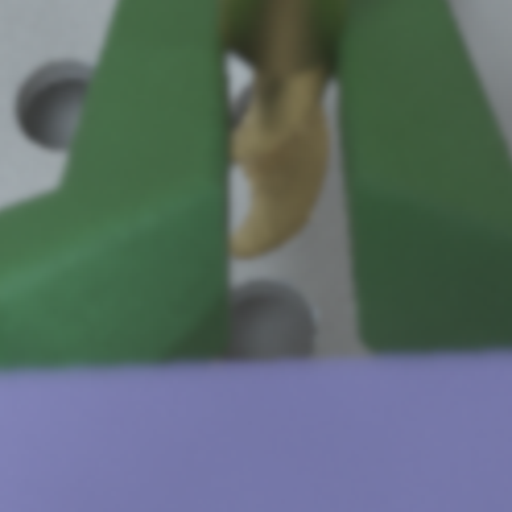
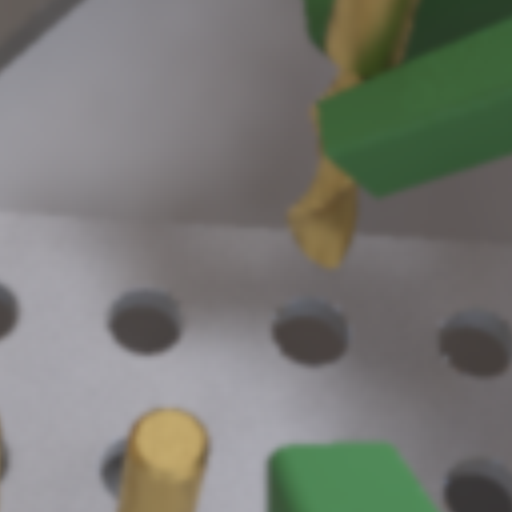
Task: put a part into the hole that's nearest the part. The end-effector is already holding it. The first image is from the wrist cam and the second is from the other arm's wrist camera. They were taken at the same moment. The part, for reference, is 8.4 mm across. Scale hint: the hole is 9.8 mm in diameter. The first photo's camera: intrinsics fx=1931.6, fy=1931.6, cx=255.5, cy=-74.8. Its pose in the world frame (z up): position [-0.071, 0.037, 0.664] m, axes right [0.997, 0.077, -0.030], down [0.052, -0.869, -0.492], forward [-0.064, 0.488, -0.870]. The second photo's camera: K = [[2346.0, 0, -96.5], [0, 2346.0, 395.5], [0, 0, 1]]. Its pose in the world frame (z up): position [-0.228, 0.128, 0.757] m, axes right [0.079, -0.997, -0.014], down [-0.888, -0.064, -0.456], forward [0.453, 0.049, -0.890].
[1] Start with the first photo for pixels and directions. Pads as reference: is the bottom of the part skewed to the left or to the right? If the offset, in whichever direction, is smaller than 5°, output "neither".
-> neither

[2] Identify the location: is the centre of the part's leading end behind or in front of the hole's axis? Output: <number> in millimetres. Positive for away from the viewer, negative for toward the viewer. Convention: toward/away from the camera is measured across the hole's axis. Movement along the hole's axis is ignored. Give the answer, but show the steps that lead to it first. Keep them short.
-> The first photo: bottom at (270, 228), hole at (263, 329)
The second photo: bottom at (315, 244), hole at (311, 331)
Let g be the gap along the axis, d the offset away from the first photo's camera, and s the offset to the right in the first photo
s ≈ 1.3 mm
In the first photo it looks 8.2 mm out along the axis: 0.3 g + 0.95 d - 0.01 s = 8.2
In the second photo it looks 10.3 mm out along the axis: 0.5 g - 0.33 d + 0.8 s = 10.3
Solving: g = 20.0 mm, d = 2.3 mm
=> 2.3

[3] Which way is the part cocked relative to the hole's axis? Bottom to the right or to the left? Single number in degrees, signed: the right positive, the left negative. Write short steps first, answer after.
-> Bottom at (270, 228)
30 mm back along its center line: (279, 75)
If it were straight, that would be at (261, 76)
The difference has a component of 18.0 px to the right
At about 14.29 px/mm, that's 18.0 / 14.29 = 1.3 mm
Its top leans asin(1.3 / 30) = 2° that way, so its bottom points to the left
=> -2
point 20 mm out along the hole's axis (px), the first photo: (257, 254)
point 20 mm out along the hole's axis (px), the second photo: (334, 252)
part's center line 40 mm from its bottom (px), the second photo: (366, 37)
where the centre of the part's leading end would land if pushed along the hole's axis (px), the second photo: (292, 324)
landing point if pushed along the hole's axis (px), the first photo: (275, 305)

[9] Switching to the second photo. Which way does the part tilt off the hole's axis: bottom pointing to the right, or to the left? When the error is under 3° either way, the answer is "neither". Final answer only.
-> neither
